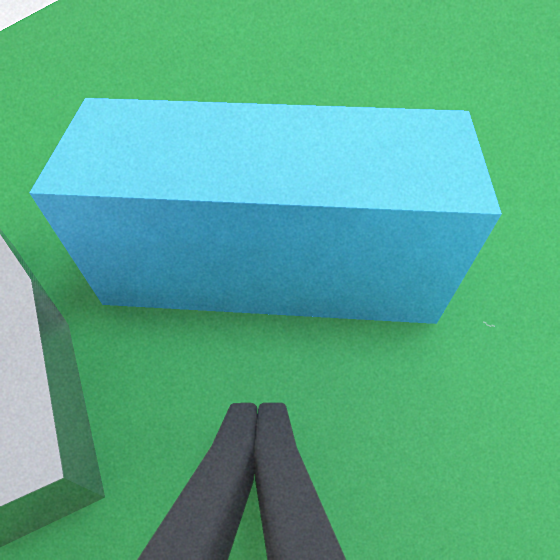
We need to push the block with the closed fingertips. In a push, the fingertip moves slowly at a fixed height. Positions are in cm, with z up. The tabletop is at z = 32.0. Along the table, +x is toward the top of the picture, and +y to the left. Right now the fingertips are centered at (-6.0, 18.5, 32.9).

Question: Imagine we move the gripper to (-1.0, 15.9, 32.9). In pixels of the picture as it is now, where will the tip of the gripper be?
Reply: (341, 265)

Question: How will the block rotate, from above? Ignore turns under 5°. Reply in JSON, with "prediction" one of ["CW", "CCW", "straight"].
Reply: {"prediction": "CCW"}

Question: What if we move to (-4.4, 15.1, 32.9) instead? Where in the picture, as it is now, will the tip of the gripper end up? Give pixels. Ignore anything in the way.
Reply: (382, 363)
